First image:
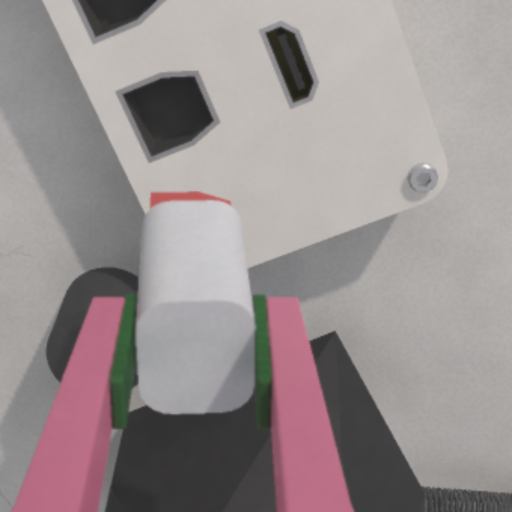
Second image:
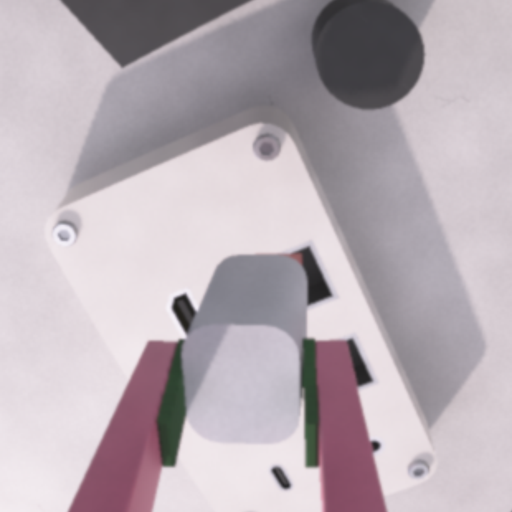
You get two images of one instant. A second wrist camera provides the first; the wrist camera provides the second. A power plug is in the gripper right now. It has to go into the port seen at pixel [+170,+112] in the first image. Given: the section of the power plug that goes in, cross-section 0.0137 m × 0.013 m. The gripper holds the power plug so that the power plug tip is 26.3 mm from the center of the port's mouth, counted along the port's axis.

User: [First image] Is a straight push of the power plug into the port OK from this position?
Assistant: Not yet. Swing the power plug's back end 5° to the left and 5° nearer to the camera, pivoting on its tip. Roll it 23° anticlockwise, as seen from its back end. Shift the power plug 7 mm to the left and 11 mm nearer to the camera. Then push it straight in.
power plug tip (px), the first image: [191, 224]
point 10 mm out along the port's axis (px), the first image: [166, 127]
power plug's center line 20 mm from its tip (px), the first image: [193, 285]
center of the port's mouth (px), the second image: [291, 283]
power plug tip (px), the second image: [265, 286]
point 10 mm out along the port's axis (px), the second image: [292, 304]
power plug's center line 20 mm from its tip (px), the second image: [254, 330]
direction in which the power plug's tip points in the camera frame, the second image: [0.05, -0.20, 0.98]
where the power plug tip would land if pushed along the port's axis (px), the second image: [267, 230]
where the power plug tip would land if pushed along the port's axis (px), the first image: [197, 174]
